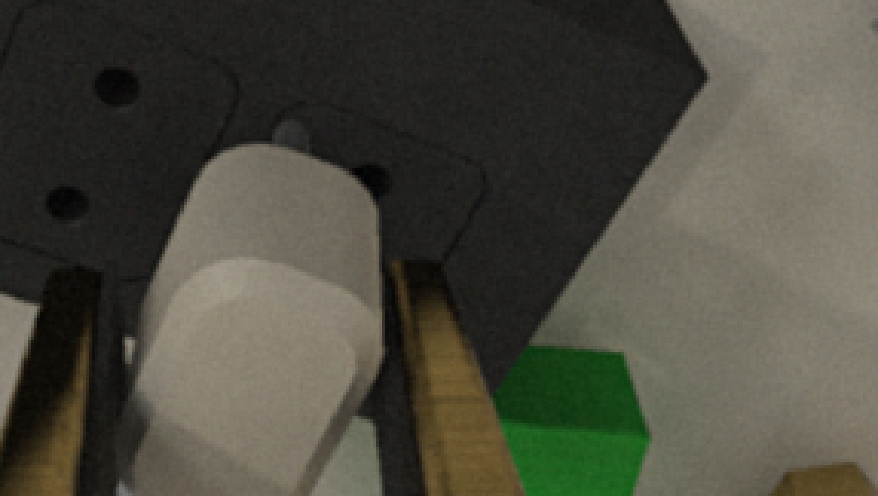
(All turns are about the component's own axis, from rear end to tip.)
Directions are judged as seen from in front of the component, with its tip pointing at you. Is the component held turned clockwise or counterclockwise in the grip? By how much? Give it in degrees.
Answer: Counterclockwise, 23°
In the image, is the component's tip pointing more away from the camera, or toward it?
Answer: Away
